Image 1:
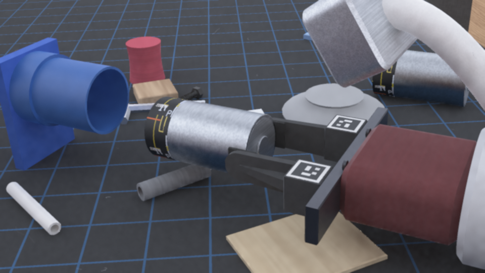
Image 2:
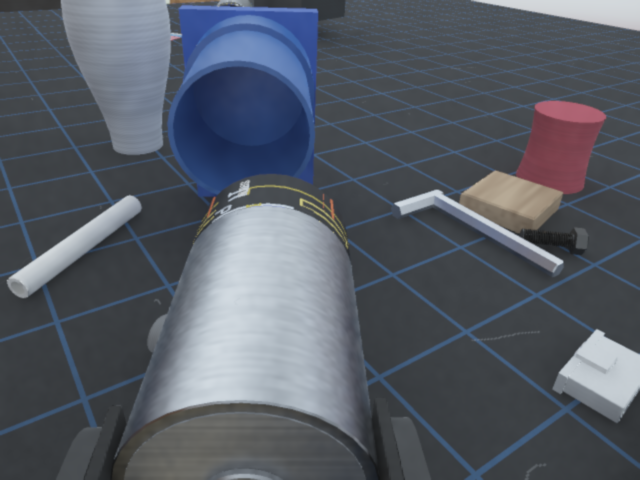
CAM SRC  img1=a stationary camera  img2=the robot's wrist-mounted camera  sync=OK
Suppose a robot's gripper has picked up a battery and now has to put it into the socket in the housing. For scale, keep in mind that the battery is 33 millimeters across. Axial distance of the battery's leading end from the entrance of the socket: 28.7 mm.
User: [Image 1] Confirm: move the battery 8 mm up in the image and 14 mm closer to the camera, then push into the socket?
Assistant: Not yet. Tilt the battery's back end 3° farther from the camera, pivoting on its tip. Then make that move, and guide it straight in.
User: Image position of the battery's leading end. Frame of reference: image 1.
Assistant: [162, 126]
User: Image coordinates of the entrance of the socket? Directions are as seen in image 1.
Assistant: [108, 100]
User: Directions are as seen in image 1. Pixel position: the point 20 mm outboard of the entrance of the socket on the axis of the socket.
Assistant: [138, 106]
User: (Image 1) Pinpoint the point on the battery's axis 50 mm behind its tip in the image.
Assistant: [242, 143]
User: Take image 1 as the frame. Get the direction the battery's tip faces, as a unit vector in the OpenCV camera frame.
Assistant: [-0.87, -0.18, 0.47]
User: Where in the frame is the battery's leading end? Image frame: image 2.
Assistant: [273, 240]
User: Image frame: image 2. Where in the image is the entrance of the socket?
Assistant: [242, 135]
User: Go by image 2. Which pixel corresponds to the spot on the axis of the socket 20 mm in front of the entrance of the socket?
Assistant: [236, 168]
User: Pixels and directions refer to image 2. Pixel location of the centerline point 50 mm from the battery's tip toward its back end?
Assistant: [254, 422]
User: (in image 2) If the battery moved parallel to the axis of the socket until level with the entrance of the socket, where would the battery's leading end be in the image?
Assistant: [275, 184]
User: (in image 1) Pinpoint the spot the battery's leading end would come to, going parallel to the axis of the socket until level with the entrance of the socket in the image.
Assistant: [120, 117]
